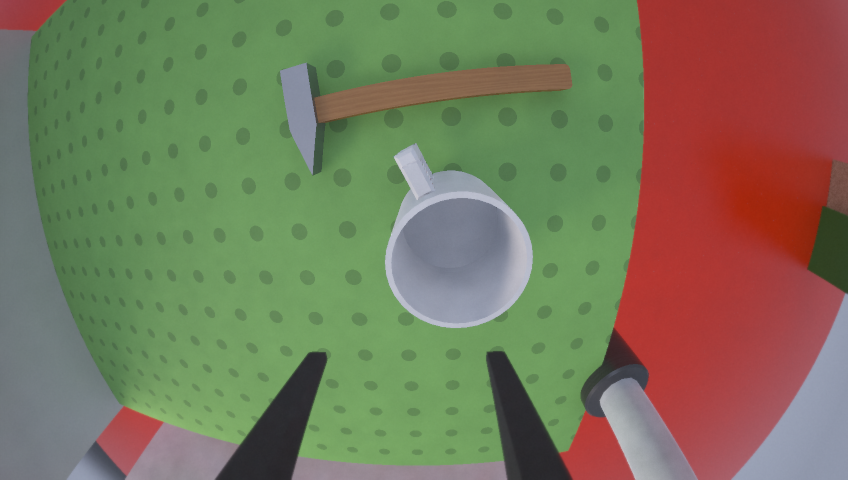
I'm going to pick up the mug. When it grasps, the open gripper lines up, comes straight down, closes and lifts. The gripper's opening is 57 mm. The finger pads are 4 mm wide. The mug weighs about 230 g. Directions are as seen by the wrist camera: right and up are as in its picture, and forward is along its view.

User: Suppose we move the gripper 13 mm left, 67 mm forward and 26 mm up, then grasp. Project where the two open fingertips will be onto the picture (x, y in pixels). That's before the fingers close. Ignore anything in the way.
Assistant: [336, 268] and [440, 266]

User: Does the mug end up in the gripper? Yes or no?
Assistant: No
